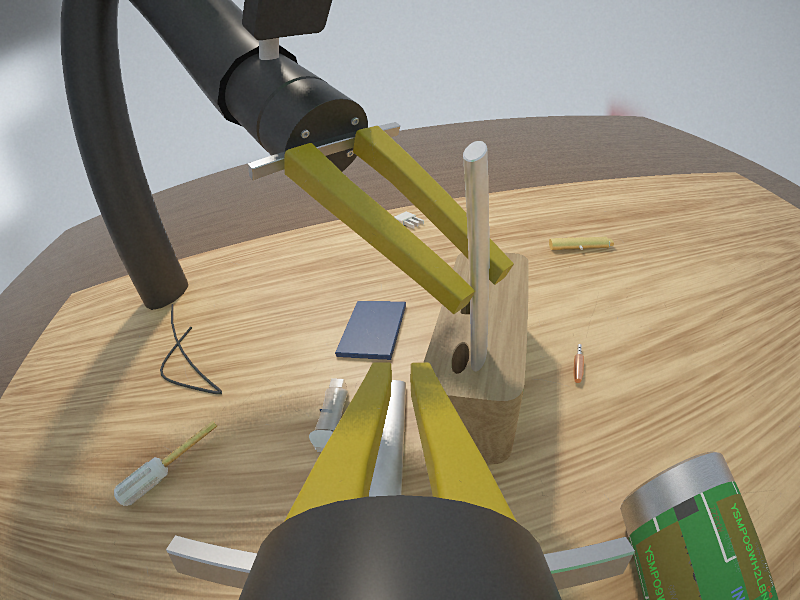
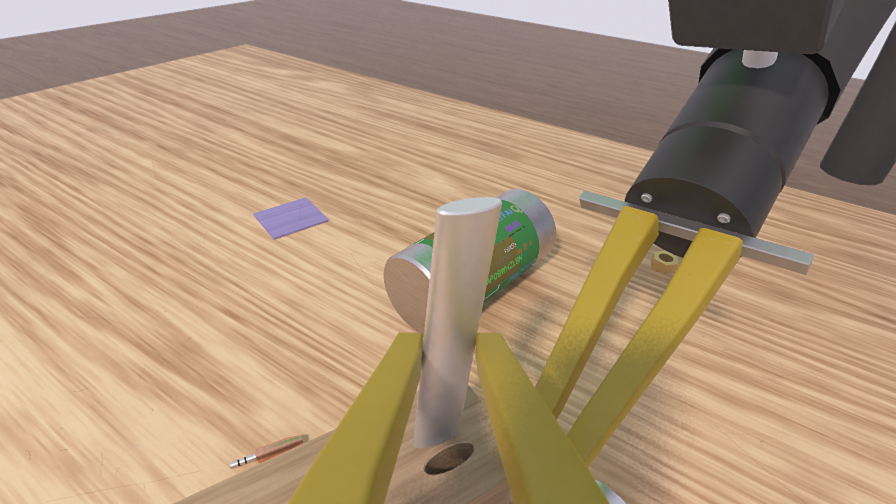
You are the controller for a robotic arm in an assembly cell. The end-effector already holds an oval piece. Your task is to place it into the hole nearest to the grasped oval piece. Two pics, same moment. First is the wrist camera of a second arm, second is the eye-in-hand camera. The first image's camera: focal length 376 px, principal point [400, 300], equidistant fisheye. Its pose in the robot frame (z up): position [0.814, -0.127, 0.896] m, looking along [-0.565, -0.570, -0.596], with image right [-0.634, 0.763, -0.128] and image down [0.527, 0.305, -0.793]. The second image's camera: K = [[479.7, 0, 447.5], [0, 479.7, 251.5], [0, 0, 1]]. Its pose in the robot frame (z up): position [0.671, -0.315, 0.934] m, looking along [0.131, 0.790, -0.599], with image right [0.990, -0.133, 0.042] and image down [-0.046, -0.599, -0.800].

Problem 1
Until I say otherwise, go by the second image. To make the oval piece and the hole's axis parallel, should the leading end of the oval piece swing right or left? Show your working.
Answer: Leading end at [436, 436]
50 mm back along its center line: [448, 354]
If it were straight, that would be at [440, 359]
The difference has a component of 7.9 px right
At about 2.71 px/mm, that's 7.9 / 2.71 = 2.9 mm
Its tail end leans asin(2.9 / 50) = 3° that way, so its leading end points left
=> Right
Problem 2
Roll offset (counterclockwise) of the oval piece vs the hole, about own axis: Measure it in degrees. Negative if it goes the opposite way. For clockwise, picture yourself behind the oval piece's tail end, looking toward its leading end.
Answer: -3
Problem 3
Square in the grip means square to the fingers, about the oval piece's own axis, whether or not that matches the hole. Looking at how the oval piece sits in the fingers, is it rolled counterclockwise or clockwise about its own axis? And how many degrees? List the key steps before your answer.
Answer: Across its leading end, its midline runs from [414, 445] to [457, 428]
Square in the fingers, that would run from [412, 435] to [460, 438]
So it's rolled about 29° counterclockwise
=> Counterclockwise, 29°
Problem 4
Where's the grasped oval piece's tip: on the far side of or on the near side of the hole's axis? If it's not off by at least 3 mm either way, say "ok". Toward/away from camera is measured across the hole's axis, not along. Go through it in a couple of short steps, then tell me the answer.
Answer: The second image: leading end at [436, 436], hole at [450, 457]
The first image: leading end at [478, 356], hole at [460, 357]
Let g be the gap along the axis, d the offset away from the second image's camera, and s the offset to the right in the second image
s ≈ -6.3 mm
In the second image it looks 7.7 mm out along the axis: 0.5 g + 0.86 d + 0.02 s = 7.7
In the first image it looks 0.3 mm out along the axis: 0.69 g - 0.51 d - 0.51 s = 0.3
Solving: g = 1.8 mm, d = 8.1 mm
=> Far side
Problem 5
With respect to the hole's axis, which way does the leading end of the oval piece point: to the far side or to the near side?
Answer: Near side
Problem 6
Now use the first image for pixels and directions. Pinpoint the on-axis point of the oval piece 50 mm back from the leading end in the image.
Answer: [479, 285]
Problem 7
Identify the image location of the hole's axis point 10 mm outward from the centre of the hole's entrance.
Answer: [460, 344]
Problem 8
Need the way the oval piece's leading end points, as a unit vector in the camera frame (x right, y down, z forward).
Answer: [0.14, 0.74, 0.65]
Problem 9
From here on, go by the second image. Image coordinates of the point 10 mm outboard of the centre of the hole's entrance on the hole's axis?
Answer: [451, 444]
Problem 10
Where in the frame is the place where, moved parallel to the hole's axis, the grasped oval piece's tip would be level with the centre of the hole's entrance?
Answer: [436, 438]
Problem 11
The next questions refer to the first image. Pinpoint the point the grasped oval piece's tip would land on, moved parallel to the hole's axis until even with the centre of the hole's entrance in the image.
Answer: [478, 358]
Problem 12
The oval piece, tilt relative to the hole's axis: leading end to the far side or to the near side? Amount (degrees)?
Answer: Far side, 4°
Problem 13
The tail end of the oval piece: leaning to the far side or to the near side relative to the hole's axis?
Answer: Near side
